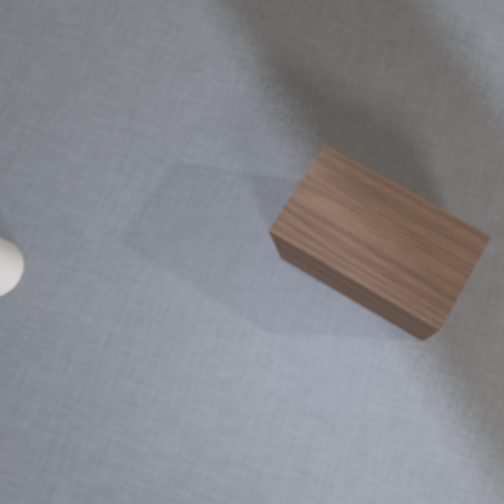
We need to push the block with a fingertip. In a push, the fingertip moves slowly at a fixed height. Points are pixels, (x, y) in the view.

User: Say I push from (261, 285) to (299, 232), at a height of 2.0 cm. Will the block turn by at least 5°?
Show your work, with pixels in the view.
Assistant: In the view, it goes mostly up.
The center of mass is at (376, 248).
The push's line passes left of the center of mass.
Pushing up, left of the center of mass, turns it clockwise.
Answer: Yes
